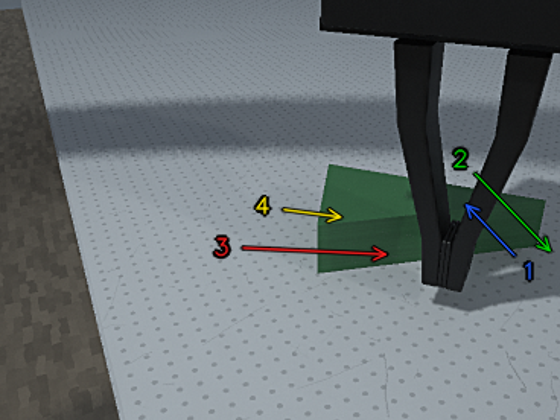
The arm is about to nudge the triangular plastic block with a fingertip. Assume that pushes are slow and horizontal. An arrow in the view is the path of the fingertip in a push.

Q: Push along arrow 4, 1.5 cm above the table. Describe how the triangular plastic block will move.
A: It slides along with almost no turn.
